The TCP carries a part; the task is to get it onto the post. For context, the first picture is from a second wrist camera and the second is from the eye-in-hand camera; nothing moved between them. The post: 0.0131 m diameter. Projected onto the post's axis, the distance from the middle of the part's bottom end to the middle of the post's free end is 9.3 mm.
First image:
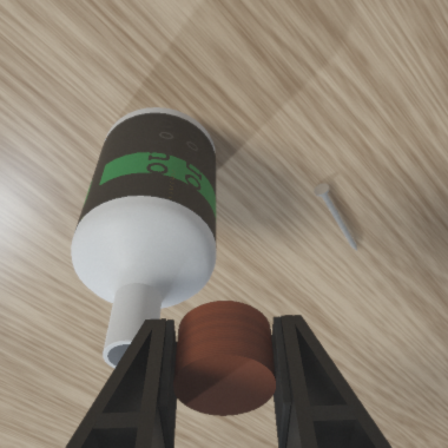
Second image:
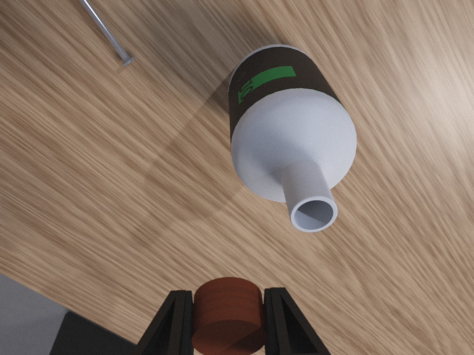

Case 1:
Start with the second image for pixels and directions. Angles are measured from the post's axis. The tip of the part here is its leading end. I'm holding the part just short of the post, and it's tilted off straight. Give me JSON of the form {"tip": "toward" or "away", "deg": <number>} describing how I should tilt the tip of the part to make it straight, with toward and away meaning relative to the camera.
{"tip": "away", "deg": 2.6}

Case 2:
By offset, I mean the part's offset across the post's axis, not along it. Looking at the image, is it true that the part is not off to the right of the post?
Yes

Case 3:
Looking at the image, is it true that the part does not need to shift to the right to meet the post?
No

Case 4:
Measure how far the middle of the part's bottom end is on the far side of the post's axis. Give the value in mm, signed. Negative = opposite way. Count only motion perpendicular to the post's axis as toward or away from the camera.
18.3

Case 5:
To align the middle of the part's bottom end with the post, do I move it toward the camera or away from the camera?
toward

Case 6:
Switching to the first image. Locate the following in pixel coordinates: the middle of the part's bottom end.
(224, 331)

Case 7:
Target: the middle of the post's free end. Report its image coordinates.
(129, 357)

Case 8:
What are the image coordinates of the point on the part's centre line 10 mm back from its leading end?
(224, 373)

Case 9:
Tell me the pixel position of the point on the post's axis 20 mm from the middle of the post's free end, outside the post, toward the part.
(116, 439)

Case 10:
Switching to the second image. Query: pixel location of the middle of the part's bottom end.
(227, 297)

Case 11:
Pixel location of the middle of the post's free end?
(313, 215)

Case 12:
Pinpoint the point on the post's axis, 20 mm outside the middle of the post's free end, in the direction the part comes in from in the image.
(331, 273)

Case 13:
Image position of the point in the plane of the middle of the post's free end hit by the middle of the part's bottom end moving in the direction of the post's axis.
(227, 271)

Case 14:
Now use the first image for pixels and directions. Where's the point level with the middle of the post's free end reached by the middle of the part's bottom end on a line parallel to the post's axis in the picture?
(223, 296)
